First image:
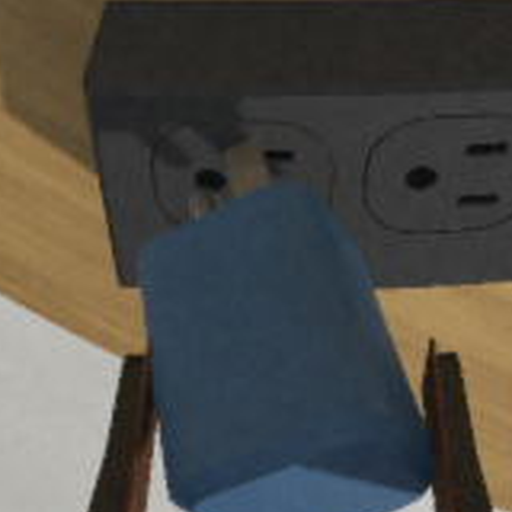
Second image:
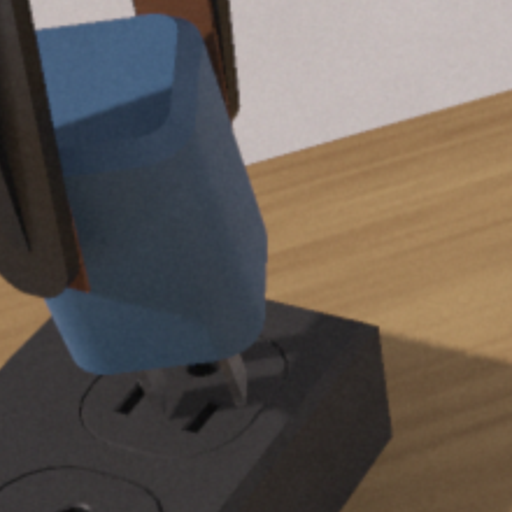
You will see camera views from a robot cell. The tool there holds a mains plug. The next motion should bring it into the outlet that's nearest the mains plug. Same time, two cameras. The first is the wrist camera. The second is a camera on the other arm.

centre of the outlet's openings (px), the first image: (242, 182)
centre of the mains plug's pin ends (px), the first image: (232, 181)
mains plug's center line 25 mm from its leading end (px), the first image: (259, 290)
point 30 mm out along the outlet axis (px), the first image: (234, 316)
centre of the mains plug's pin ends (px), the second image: (204, 370)
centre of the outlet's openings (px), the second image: (184, 386)
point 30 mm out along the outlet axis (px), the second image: (151, 235)
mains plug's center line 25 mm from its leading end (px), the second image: (161, 267)
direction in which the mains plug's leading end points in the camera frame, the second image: [0.10, 0.65, 0.75]
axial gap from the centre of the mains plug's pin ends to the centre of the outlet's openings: 3.1 mm
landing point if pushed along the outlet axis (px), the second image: (207, 385)
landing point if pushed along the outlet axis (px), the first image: (233, 168)
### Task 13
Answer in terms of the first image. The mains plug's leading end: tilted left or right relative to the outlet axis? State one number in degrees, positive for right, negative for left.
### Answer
-12
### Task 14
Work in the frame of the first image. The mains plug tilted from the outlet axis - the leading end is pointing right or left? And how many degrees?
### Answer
12 deg left
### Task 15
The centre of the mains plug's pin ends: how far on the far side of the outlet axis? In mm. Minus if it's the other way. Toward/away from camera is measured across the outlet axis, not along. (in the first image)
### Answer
-3.1
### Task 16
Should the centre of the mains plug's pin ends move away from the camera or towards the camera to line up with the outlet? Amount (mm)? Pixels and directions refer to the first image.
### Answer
3.1 mm away
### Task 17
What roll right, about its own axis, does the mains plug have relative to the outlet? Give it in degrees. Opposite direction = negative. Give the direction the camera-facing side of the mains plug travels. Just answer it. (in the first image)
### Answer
-26
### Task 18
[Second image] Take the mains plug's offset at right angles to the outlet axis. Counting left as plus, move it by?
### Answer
3.5 mm
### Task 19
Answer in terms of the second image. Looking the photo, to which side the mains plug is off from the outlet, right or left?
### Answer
Right
